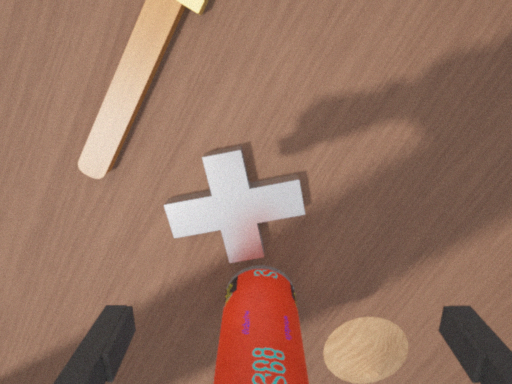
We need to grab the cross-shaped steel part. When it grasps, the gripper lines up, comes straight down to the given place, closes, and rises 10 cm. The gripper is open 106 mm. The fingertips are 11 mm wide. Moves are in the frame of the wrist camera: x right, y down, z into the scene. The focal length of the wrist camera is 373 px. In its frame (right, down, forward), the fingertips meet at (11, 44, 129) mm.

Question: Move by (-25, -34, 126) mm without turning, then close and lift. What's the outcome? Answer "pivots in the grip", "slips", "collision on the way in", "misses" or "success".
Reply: success

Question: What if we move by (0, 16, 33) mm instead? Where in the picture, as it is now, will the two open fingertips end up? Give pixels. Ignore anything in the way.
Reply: (159, 329) and (402, 329)

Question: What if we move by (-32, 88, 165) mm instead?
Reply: (162, 358) and (296, 358)
